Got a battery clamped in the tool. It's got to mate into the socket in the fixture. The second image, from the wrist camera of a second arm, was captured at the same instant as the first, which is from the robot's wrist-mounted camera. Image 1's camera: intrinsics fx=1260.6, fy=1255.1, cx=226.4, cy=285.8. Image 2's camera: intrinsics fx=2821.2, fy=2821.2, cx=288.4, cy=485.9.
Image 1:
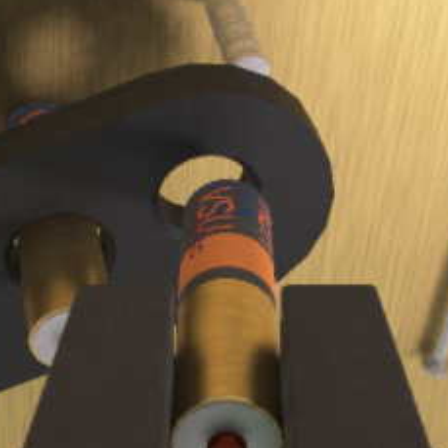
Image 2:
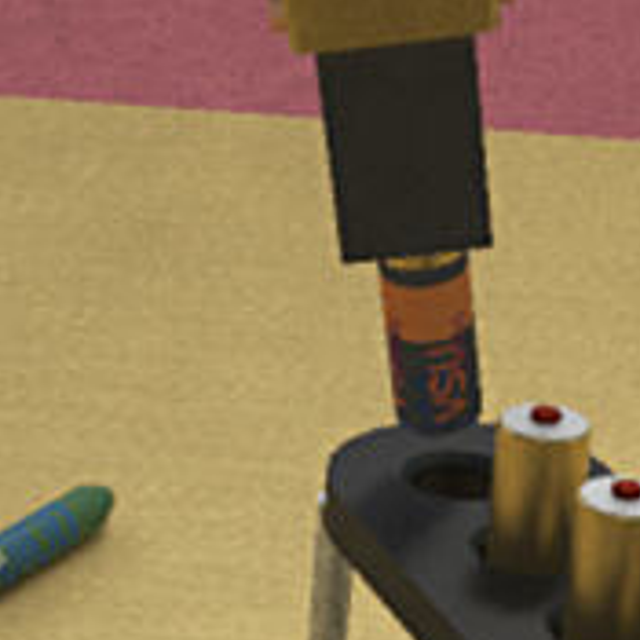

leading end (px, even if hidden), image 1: (226,216)
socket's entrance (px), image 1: (207,200)
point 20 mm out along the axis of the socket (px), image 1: (239,305)
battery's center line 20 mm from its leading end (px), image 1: (226,304)
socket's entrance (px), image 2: (460,475)
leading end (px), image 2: (439,412)
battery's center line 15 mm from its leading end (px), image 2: (427,306)
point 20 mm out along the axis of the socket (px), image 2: (475,318)
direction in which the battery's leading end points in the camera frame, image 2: [0.12, 0.80, 0.59]
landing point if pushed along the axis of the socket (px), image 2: (434,470)
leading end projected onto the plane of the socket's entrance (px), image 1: (215,180)

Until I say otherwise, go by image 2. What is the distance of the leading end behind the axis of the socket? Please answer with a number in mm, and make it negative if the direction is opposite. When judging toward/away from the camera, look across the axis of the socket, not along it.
0.7

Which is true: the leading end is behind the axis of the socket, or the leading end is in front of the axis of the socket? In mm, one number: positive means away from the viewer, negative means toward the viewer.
0.7

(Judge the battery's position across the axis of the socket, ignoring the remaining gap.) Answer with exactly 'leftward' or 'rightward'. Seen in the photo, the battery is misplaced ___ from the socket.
leftward

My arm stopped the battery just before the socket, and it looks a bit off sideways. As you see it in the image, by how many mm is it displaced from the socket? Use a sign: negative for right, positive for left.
+3.2 mm

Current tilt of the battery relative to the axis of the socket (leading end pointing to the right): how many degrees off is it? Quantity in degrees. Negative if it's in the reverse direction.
9

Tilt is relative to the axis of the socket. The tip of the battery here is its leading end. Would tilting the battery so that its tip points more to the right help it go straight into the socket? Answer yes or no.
no

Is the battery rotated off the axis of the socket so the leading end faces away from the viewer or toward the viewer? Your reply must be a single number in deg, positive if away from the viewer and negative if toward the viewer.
12

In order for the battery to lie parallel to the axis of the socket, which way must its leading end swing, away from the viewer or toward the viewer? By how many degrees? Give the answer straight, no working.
12° toward

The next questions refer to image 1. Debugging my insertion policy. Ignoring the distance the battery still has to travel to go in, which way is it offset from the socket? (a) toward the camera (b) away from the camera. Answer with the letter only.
a

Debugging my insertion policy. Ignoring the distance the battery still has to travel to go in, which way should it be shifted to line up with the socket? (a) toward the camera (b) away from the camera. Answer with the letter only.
b
